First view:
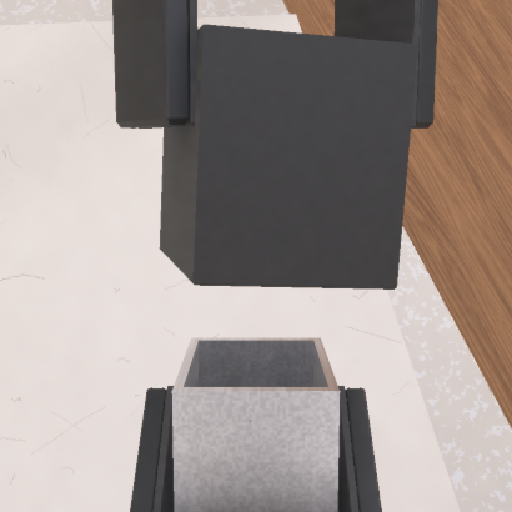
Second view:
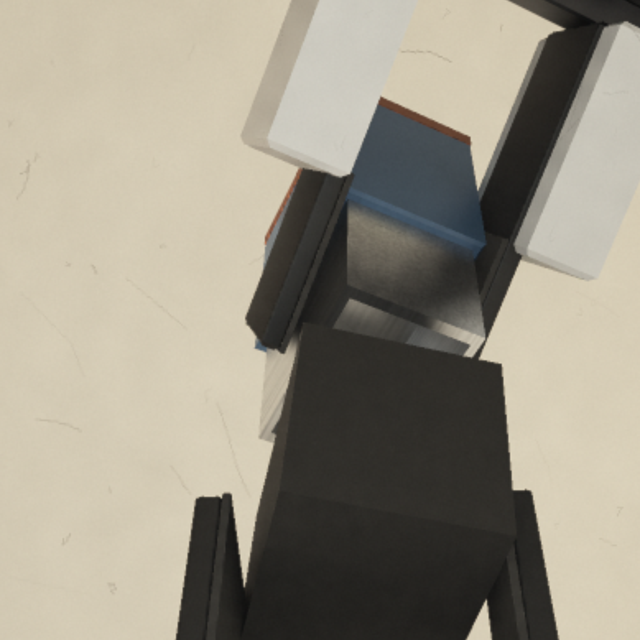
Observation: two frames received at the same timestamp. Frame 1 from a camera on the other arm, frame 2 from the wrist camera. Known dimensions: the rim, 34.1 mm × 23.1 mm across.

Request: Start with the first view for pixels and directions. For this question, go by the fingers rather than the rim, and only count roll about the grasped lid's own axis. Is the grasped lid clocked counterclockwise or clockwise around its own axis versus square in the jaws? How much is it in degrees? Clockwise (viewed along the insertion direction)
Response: 14° clockwise
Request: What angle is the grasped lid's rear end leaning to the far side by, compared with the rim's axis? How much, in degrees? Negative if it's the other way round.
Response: 0
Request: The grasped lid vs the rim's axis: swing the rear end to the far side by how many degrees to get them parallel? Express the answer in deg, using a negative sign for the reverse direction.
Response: 0
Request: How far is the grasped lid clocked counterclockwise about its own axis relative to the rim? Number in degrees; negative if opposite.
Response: +13
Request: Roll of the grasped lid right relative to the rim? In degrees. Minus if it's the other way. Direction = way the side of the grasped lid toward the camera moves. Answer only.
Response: +13
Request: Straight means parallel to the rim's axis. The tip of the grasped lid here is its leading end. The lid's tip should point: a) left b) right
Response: b
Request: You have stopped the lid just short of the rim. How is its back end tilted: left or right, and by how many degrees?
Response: Right, 3°
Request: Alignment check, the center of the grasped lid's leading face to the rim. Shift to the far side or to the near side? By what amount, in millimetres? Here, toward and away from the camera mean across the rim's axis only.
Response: 3 mm to the far side
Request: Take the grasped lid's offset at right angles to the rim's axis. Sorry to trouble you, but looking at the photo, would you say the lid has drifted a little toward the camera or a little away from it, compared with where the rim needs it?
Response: toward
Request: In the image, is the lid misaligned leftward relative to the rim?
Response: No
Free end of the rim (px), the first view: [255, 361]
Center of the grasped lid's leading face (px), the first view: [263, 267]
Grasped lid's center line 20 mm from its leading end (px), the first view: [271, 132]
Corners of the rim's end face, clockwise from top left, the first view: [191, 337], [320, 337], [340, 391], [171, 391]
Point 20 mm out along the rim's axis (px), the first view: [255, 234]
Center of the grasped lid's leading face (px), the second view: [370, 443]
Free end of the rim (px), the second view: [367, 390]
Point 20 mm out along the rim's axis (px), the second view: [369, 482]
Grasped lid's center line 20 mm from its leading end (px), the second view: [365, 547]
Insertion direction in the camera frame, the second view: [-0.01, -0.67, 0.74]
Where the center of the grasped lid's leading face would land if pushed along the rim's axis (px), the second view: [369, 374]
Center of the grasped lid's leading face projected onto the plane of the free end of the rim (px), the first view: [263, 365]
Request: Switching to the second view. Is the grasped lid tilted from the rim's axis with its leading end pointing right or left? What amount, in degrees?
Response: 3° right
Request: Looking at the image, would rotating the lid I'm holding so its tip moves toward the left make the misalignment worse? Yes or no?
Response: No
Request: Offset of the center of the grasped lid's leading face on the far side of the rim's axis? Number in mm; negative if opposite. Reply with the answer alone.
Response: -3
